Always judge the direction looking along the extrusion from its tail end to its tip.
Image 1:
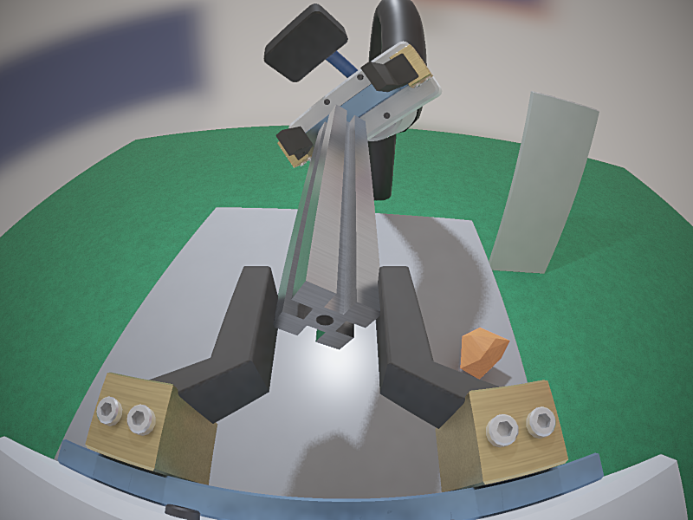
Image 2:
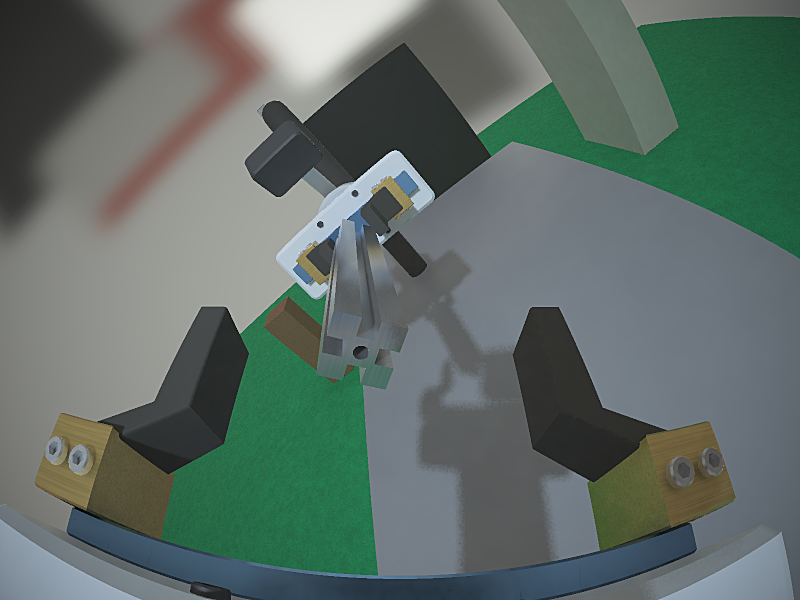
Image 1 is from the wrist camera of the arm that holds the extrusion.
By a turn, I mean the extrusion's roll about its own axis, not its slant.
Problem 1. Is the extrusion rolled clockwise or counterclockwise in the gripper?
clockwise
